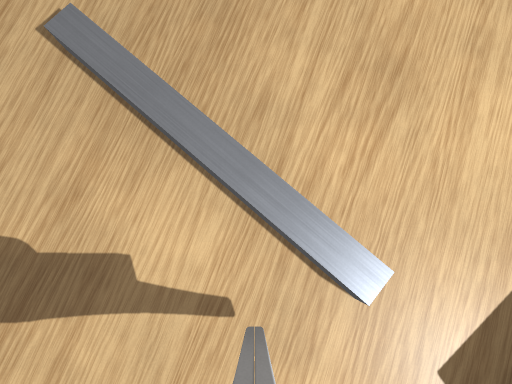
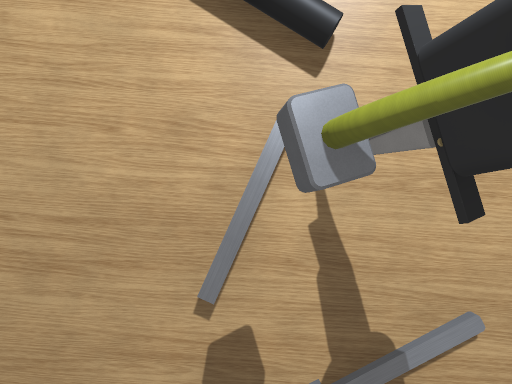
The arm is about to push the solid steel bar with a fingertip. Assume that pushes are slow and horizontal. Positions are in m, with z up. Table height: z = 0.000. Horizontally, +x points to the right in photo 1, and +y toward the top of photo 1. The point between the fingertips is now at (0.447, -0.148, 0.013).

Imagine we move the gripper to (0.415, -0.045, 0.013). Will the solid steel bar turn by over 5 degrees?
No.
